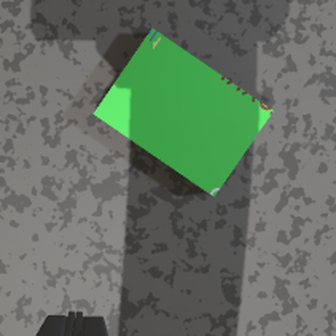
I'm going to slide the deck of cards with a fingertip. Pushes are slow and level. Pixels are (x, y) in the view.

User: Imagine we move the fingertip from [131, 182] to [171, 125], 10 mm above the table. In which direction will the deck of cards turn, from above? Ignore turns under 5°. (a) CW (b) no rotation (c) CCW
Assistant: b
